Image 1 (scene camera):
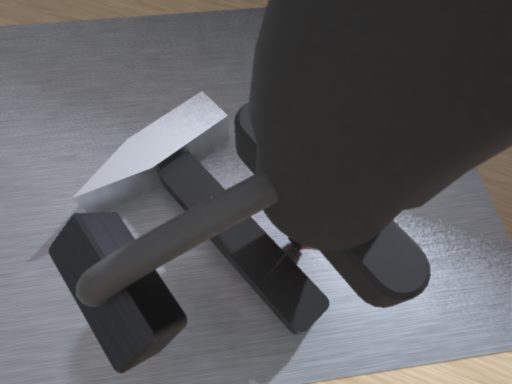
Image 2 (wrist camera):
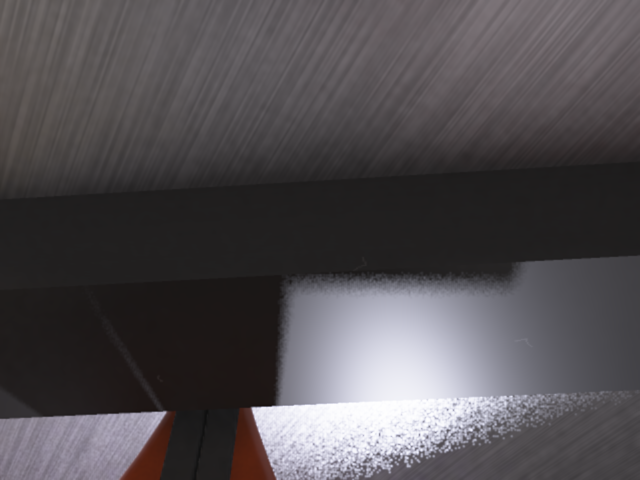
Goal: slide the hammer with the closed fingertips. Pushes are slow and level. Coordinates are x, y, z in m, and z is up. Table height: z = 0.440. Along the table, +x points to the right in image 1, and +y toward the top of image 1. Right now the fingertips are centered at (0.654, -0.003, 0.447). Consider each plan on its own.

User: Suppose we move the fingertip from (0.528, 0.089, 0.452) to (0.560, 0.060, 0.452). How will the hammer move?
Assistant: It slides along with almost no turn.

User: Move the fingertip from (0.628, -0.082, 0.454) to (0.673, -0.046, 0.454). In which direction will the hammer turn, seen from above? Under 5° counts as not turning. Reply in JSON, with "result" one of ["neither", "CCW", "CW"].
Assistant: {"result": "CCW"}

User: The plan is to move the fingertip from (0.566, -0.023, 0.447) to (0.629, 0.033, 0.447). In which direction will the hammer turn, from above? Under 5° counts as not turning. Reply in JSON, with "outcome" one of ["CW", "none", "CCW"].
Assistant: {"outcome": "CCW"}
